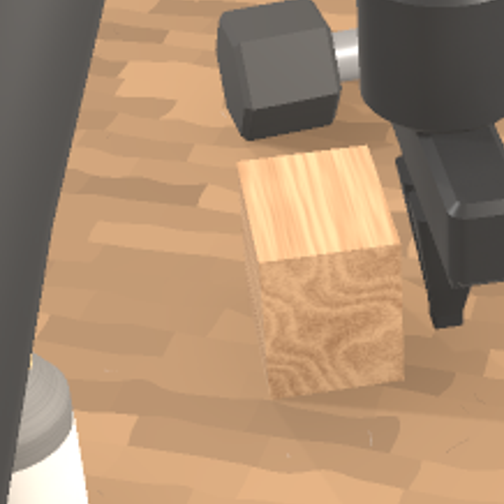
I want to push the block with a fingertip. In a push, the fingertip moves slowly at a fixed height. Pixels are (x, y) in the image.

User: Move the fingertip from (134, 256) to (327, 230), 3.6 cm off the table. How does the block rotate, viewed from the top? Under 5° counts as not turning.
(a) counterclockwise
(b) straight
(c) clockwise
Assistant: c
